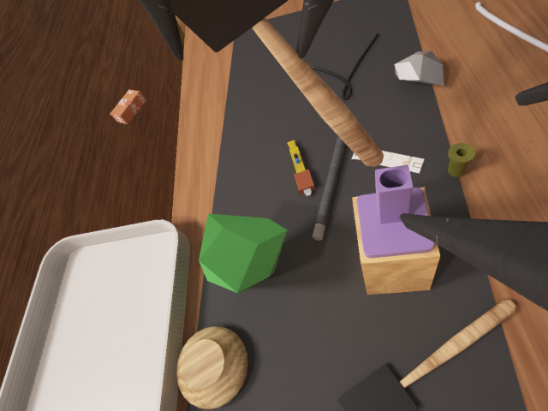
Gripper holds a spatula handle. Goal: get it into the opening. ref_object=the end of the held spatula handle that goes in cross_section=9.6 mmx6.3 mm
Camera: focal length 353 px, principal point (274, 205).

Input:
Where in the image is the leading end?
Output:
(376, 162)
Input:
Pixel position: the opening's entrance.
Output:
(393, 178)
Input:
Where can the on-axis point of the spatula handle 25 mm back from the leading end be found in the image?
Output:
(354, 136)
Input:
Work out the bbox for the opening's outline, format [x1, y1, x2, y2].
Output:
[379, 169, 407, 187]
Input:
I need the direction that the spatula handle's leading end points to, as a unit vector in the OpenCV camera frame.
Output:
[0.58, 0.33, 0.75]
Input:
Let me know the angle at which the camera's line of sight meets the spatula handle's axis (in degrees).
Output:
34
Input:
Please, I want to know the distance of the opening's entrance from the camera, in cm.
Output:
18.1 cm
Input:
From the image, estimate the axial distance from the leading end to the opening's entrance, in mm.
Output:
11
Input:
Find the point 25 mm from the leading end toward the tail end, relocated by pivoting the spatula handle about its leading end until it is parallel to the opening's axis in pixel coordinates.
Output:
(375, 131)
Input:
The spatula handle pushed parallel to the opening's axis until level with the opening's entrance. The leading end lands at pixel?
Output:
(377, 173)
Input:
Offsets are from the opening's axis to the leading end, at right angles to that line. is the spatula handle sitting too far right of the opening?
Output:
no
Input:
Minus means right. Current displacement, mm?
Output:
8 mm
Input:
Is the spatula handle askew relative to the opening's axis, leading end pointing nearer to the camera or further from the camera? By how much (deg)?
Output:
3° further
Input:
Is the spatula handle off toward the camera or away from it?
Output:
away
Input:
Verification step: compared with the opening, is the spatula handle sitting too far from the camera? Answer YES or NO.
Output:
YES
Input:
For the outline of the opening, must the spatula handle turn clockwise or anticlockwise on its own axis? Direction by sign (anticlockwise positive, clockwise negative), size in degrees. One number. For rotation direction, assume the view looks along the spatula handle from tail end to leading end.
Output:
-4
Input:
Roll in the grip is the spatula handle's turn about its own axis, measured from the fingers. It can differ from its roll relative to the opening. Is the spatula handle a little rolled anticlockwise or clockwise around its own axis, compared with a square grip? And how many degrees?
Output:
1° anticlockwise
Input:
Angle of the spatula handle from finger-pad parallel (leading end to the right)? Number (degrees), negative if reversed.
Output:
38
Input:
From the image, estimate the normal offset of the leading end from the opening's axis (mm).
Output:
8
